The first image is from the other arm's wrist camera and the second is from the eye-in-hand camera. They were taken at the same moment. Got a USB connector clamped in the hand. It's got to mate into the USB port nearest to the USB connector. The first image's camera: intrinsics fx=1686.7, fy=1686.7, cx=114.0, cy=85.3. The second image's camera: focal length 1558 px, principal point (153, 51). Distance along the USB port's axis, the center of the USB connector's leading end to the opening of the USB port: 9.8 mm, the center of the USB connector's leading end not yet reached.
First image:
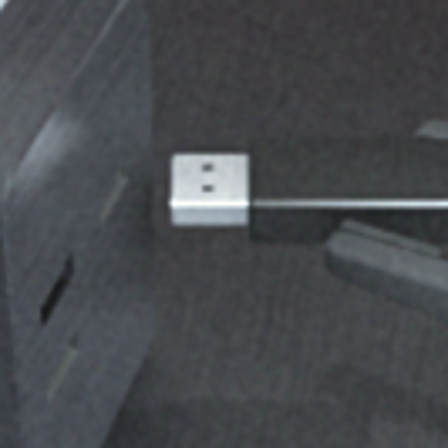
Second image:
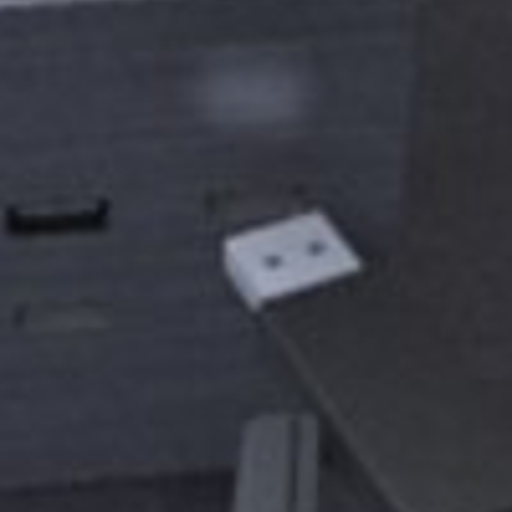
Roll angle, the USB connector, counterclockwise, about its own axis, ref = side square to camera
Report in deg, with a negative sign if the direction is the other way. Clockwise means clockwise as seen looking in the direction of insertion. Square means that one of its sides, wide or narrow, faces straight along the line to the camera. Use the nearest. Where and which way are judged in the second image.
-27.6
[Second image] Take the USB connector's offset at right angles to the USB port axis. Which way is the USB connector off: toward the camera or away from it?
Toward the camera, 2.9 mm.
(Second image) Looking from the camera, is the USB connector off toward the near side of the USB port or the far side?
Near side
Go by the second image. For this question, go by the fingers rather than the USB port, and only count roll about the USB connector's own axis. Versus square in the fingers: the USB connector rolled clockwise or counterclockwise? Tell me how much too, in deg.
Counterclockwise, 0.6°
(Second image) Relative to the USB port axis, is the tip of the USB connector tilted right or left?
Left
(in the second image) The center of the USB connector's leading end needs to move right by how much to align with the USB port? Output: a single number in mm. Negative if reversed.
-0.9
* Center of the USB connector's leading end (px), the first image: (172, 188)
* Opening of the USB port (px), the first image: (113, 191)
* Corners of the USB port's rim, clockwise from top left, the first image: (126, 157), (127, 179), (100, 227), (99, 204)
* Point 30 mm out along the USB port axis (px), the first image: (295, 231)
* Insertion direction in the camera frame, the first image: [-0.94, -0.19, 0.30]
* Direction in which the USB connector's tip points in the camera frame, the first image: [-1.00, 0.00, 0.07]
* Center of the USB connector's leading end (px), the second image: (271, 239)
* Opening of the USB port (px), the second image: (254, 203)
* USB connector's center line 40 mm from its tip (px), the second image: (460, 495)
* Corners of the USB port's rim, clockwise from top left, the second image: (204, 192), (305, 184), (304, 213), (204, 221)
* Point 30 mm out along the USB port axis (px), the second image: (299, 389)
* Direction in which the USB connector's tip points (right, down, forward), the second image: [-0.40, -0.52, 0.75]
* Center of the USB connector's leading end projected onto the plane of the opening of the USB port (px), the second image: (258, 184)
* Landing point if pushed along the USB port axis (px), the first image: (114, 176)
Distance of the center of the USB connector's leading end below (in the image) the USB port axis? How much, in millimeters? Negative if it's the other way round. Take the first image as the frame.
-2.4
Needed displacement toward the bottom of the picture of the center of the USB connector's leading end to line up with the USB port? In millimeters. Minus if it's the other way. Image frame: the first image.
2.4
